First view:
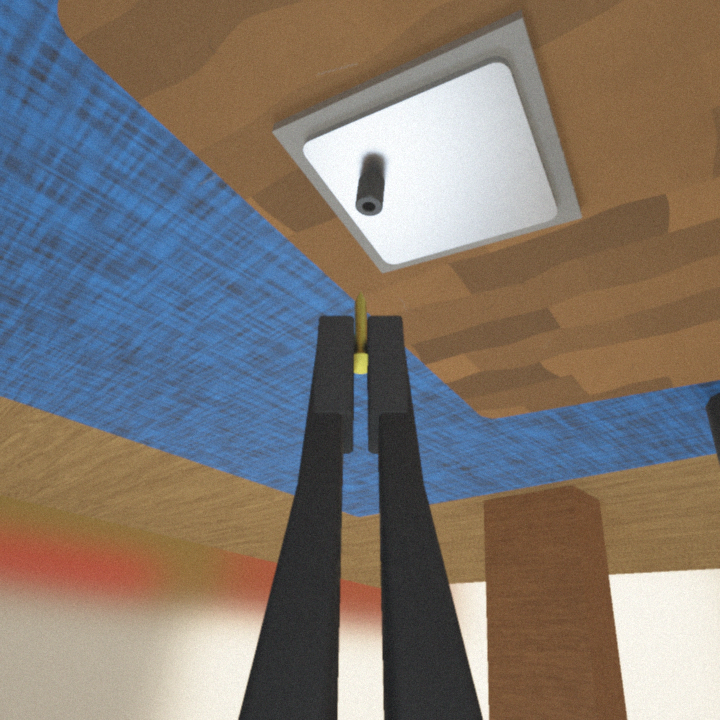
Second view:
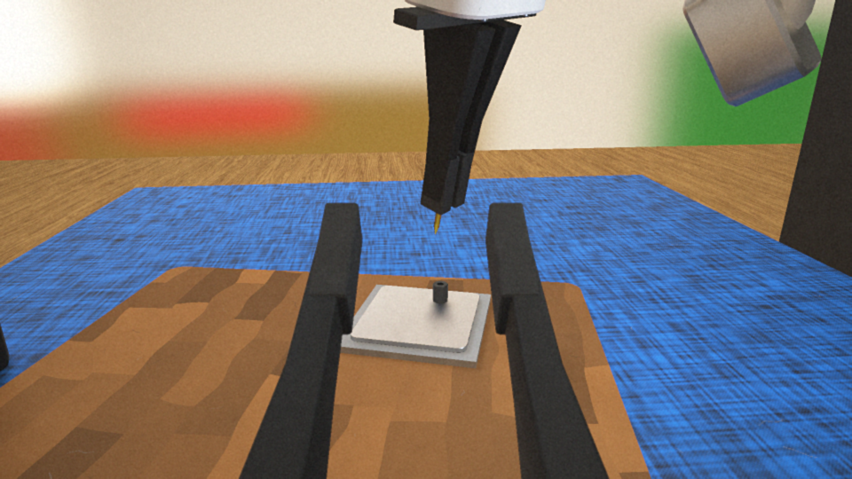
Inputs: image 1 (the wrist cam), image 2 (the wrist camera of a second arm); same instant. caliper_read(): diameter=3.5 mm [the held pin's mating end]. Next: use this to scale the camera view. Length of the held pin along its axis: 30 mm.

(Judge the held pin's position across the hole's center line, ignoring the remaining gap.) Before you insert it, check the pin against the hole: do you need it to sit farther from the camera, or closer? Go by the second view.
Closer

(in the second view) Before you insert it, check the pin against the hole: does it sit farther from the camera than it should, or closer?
Farther
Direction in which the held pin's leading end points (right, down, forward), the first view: [0.00, -0.71, 0.71]
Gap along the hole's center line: 31 mm
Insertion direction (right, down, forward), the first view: [0.09, -0.86, 0.51]
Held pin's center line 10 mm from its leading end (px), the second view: (437, 219)
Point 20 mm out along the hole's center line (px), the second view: (440, 252)
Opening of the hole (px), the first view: (368, 207)
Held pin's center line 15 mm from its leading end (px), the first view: (360, 325)
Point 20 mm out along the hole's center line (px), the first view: (363, 254)
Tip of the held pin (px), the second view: (435, 233)
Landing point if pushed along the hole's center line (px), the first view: (369, 216)
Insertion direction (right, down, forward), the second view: [0.01, 0.94, 0.34]
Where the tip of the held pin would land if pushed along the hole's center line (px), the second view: (435, 281)

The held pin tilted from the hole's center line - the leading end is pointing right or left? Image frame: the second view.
Left

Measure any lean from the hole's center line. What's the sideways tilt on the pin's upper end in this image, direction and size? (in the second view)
Right, 8°
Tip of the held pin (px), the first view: (360, 291)

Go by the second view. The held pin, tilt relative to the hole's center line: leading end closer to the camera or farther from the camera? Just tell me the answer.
Farther

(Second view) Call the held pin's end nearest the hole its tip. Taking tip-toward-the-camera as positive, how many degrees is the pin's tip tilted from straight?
-13 degrees
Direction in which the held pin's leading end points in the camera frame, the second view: [-0.12, 0.83, 0.54]
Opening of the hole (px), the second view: (440, 283)
